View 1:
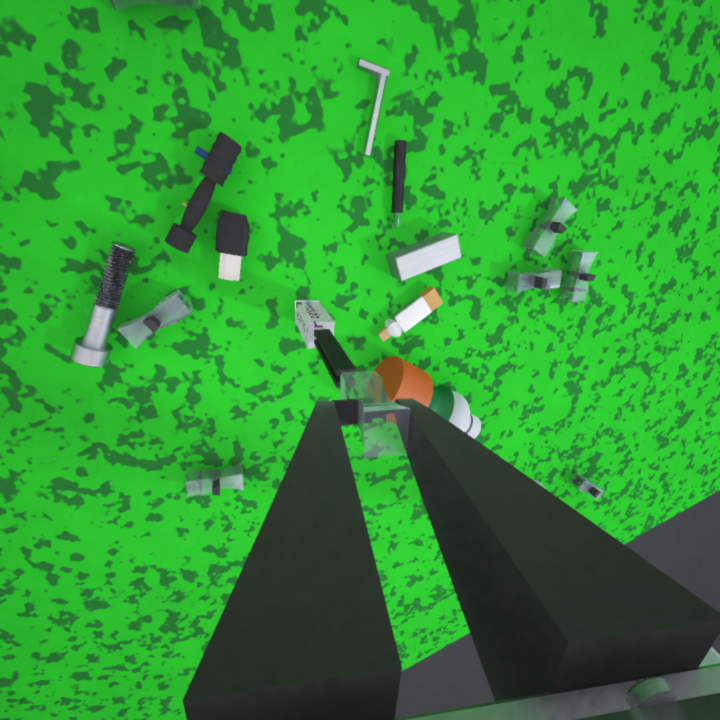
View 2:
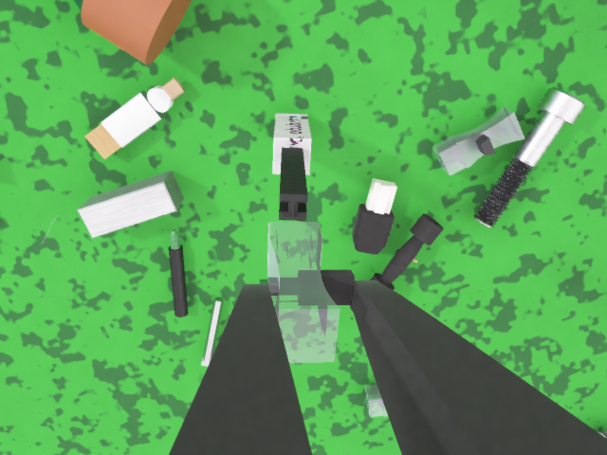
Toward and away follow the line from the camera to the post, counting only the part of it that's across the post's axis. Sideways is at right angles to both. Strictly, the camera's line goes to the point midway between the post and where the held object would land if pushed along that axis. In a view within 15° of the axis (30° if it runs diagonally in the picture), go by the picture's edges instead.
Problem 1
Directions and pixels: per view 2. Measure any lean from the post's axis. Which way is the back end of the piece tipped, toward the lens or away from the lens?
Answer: Away from the lens
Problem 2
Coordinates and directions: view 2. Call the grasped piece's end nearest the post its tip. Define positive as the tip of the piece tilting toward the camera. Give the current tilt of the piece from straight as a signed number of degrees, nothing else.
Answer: 7
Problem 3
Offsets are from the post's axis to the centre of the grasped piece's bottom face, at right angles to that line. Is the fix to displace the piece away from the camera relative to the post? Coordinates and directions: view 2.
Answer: No
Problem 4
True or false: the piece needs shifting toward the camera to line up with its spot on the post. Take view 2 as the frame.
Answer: True
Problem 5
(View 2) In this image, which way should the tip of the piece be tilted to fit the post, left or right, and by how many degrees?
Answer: Right, 3 degrees
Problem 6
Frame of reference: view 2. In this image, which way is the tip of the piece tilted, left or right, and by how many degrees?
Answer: Left, 3 degrees
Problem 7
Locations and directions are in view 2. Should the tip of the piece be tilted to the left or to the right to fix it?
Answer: The tip should be tilted to the right.
